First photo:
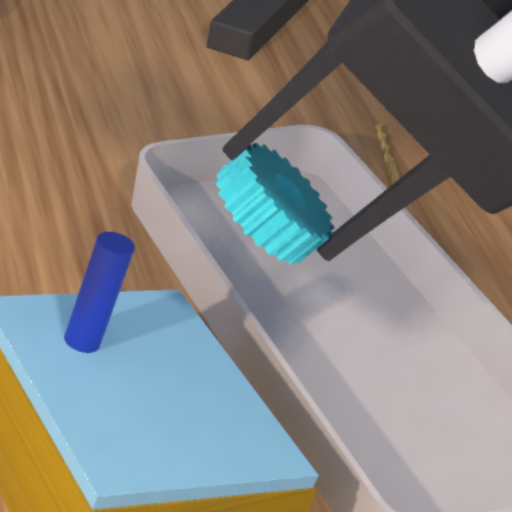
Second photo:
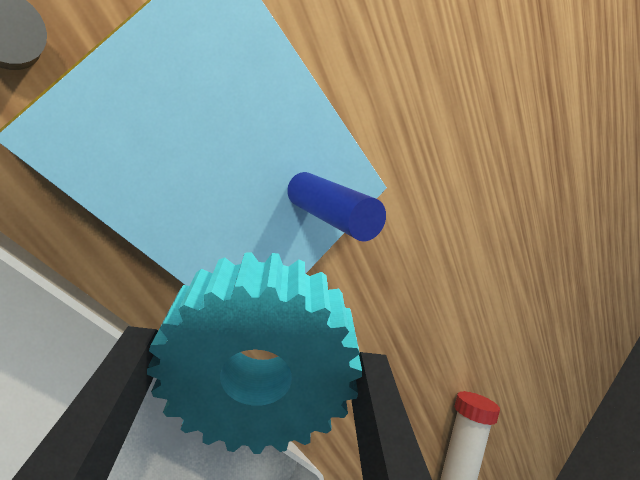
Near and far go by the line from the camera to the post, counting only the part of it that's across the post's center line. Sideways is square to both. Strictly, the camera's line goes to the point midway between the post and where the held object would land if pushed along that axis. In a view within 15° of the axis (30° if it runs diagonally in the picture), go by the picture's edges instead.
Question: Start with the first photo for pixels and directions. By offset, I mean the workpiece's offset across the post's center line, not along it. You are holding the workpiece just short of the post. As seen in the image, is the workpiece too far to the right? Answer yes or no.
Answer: Yes

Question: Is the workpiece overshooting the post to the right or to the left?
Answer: right

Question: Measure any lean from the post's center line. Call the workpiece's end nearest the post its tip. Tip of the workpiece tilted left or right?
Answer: Left

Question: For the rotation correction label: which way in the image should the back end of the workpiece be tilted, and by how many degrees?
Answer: Left, 26°
